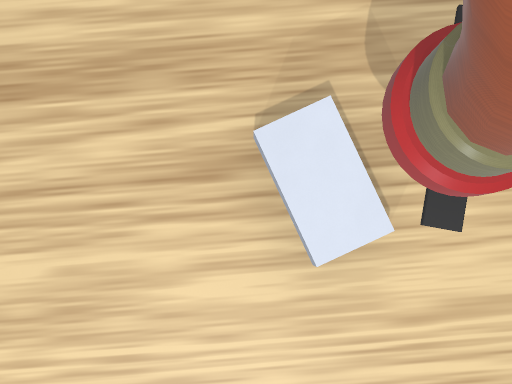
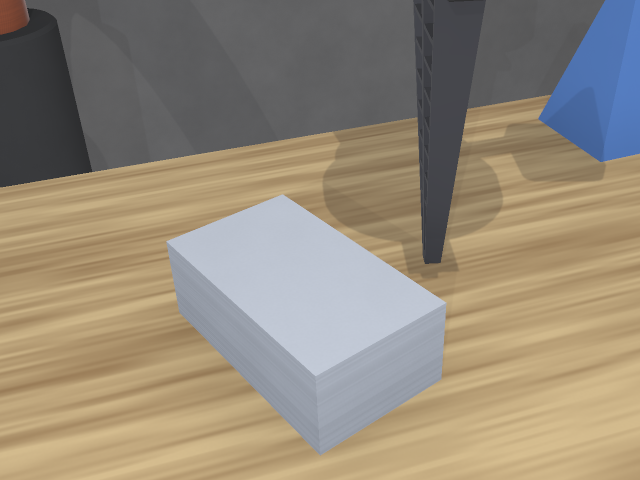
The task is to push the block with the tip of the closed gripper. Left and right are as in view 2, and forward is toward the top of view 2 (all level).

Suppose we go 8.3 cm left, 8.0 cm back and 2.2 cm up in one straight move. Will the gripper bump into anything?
Yes.
